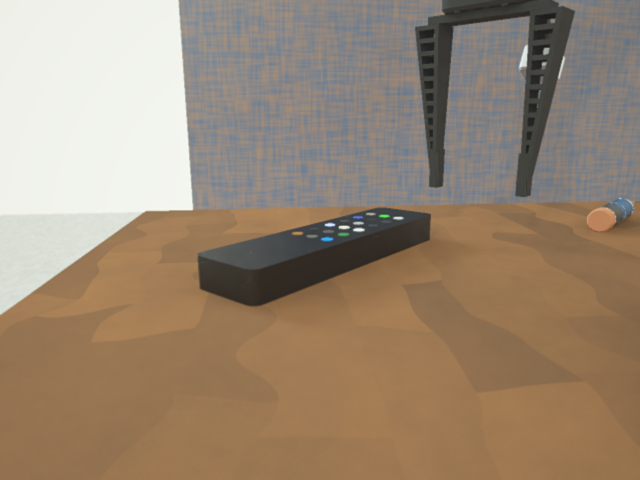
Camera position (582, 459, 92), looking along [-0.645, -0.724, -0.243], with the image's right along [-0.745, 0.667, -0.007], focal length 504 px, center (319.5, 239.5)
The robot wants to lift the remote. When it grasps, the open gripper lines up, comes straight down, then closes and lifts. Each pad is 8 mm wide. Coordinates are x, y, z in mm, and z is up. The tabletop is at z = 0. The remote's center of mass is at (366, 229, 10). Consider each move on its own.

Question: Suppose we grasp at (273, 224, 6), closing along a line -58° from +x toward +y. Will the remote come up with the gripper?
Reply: No.

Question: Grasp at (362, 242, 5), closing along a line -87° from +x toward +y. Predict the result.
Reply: A finger hits the remote on the way in.

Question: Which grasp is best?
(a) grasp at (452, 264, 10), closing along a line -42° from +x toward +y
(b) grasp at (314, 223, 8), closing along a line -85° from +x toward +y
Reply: (b)

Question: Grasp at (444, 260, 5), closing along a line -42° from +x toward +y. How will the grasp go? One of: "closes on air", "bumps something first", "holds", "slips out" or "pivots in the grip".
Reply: slips out

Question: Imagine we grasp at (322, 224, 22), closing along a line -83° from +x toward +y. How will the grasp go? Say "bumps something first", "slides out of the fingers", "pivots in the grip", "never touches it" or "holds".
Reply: never touches it

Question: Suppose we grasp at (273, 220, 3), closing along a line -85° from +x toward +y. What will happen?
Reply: A finger catches its edge, and pushes it aside.

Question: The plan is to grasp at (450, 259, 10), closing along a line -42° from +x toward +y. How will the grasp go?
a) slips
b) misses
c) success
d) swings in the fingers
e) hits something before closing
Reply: a

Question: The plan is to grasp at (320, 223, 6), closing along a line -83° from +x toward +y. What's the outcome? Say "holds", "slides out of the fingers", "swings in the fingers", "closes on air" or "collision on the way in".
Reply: holds

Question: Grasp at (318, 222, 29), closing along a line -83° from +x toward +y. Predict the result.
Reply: The fingers miss it, and close on air.

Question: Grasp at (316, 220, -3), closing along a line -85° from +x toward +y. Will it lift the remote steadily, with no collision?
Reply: No
